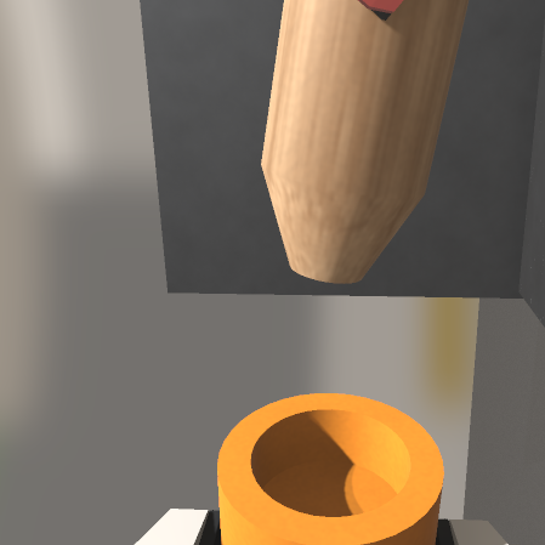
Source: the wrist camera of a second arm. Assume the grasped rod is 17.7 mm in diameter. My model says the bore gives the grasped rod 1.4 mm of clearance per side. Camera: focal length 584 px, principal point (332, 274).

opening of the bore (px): (330, 456)
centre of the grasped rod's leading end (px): (326, 270)
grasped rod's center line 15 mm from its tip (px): (351, 135)
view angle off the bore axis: 50.5°
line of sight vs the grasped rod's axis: 73.0°
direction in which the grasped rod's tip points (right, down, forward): [-0.18, 0.94, 0.30]
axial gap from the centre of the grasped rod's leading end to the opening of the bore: 25.6 mm
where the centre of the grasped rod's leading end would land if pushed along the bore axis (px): (321, 454)
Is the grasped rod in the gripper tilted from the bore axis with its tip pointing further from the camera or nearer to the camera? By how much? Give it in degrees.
4.7° nearer
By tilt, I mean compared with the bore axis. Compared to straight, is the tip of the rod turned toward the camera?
Yes
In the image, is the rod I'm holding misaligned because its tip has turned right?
No
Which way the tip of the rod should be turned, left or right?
It should be turned to the right.
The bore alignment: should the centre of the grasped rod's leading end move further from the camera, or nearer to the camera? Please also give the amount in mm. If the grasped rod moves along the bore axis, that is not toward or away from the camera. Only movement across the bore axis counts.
0.2 mm nearer
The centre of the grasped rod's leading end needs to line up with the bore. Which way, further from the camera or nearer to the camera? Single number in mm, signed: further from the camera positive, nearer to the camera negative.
-0.2
